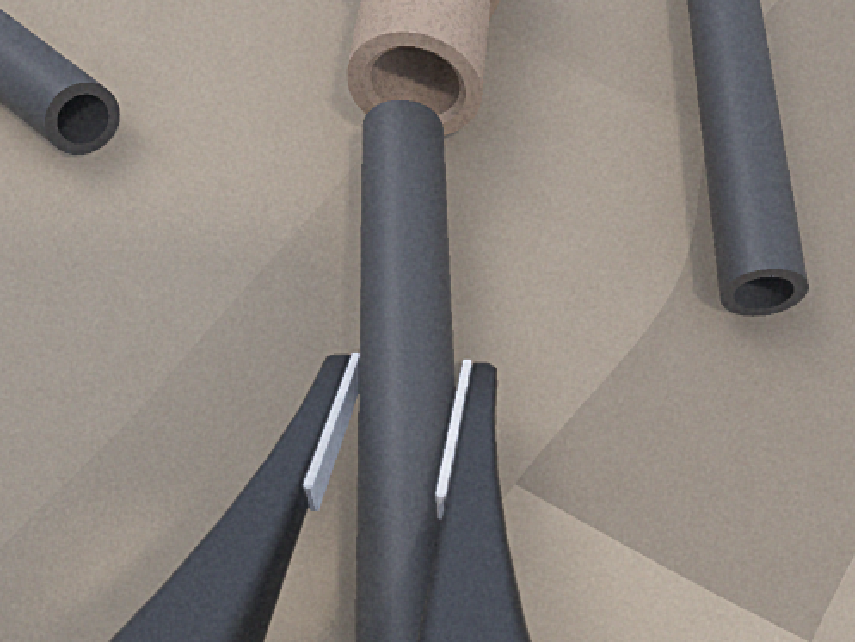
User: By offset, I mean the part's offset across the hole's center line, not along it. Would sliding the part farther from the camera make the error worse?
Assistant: Yes

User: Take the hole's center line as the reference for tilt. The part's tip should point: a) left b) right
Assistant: b

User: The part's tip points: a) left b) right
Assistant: a

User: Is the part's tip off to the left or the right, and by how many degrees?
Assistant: The left, 7°

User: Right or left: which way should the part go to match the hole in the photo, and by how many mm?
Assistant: Right, 0.9 mm

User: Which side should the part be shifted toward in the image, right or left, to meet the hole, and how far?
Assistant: Right, 0.9 mm

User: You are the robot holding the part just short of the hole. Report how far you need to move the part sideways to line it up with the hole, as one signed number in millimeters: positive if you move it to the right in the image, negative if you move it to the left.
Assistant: +0.9 mm

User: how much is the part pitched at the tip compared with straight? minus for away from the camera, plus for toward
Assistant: -2°
